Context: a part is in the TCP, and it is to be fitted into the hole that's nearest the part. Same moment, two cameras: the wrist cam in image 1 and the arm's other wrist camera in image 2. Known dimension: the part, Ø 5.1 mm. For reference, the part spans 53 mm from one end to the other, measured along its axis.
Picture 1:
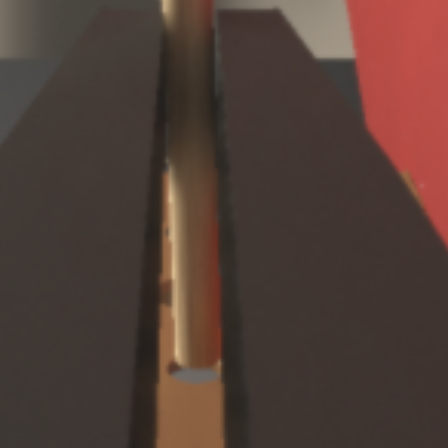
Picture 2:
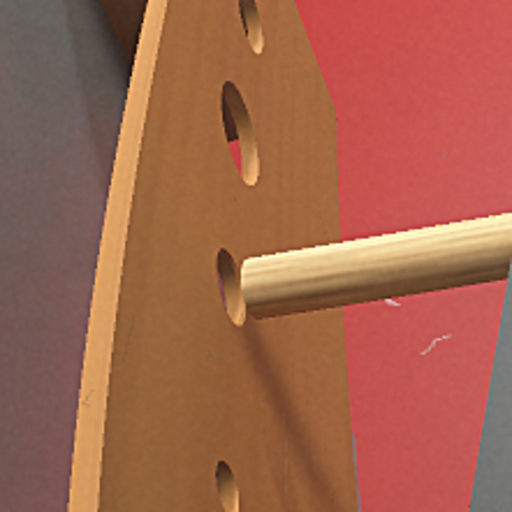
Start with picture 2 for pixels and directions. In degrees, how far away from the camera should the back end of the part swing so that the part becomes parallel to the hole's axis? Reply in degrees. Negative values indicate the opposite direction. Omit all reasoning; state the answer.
5.5
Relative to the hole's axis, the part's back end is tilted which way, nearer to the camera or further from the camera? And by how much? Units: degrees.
5.5° nearer
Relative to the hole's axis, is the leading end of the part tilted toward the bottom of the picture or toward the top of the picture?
Up
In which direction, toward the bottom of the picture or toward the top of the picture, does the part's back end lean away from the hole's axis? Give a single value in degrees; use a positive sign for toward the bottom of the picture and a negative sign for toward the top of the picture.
3.5
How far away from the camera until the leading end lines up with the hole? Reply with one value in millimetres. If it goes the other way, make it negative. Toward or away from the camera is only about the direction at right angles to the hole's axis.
0
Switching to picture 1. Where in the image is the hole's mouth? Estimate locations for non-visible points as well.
[195, 368]
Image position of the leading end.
[198, 356]
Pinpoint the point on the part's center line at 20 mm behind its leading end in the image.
[193, 203]
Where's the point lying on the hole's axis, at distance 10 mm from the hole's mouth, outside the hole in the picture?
[196, 291]
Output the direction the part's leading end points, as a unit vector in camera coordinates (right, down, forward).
[0.03, 0.96, 0.28]
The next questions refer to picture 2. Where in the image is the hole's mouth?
[231, 287]
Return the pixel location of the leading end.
[253, 289]
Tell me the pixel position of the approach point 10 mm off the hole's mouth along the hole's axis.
[343, 260]
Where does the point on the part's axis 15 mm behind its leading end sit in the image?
[424, 260]
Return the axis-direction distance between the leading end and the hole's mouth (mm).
2
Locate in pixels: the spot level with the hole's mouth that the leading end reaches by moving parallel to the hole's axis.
[232, 294]
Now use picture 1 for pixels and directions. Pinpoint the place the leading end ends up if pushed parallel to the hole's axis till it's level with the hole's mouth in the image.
[198, 370]
